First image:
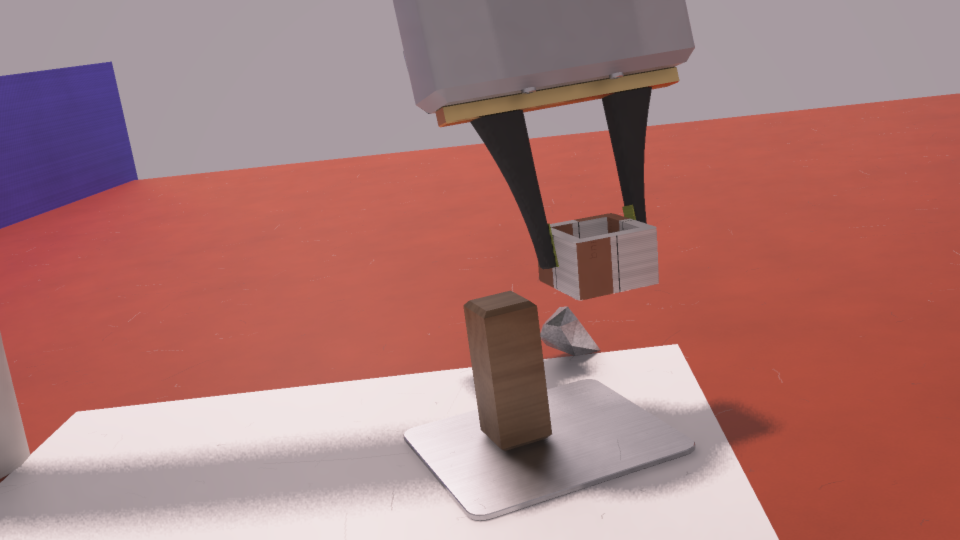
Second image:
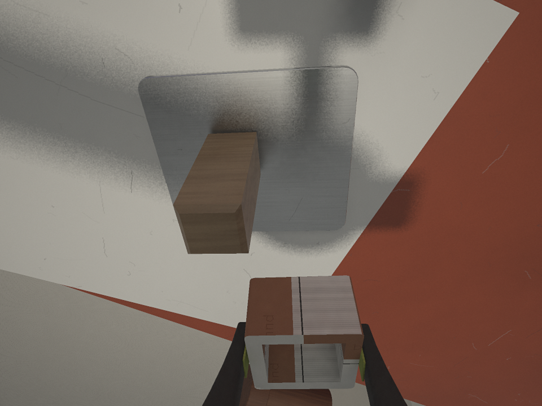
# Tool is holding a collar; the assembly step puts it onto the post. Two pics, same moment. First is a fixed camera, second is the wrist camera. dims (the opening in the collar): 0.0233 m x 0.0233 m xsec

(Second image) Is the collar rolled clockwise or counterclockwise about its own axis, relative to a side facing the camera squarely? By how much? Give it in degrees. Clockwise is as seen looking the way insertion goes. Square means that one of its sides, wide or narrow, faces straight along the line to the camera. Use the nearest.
clockwise, 1°
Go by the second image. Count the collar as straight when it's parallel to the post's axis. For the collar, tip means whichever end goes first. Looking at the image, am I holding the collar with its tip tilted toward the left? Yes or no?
Yes
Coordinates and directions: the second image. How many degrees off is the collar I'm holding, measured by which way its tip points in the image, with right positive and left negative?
-2°
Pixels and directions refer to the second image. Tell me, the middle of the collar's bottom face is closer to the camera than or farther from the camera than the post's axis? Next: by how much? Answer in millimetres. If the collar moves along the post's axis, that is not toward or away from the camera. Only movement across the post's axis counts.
farther, 22.9 mm
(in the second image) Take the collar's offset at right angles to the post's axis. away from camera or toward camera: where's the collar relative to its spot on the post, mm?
away from camera, 22.9 mm
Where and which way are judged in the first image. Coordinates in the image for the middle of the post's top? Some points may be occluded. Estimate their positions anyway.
(498, 300)
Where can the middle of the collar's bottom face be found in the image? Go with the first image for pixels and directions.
(597, 281)
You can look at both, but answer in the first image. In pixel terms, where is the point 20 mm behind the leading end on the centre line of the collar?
(594, 227)
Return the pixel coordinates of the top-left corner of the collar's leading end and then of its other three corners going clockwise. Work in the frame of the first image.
(537, 280), (614, 264), (660, 283), (578, 301)
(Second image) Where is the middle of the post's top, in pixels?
(211, 234)
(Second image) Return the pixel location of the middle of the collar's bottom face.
(300, 306)
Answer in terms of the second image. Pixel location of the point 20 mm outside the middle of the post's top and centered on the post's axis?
(196, 283)
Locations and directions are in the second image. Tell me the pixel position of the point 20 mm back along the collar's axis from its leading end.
(303, 363)
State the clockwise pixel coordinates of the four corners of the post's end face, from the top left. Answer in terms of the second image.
(178, 213), (234, 212), (241, 253), (190, 253)
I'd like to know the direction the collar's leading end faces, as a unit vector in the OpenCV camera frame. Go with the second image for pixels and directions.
[0.02, -0.60, 0.80]
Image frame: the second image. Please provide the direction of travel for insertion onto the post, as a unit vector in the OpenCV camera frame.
[0.05, -0.59, 0.80]
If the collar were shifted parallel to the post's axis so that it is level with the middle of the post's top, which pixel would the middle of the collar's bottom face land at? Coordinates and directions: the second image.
(300, 290)
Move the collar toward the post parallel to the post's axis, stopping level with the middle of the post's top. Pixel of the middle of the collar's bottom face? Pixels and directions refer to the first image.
(599, 300)
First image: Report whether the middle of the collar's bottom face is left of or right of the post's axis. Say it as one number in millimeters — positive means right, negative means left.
37.0
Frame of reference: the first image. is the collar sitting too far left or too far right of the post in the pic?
too far right
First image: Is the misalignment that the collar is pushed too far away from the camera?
No
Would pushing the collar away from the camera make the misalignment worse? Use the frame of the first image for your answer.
No
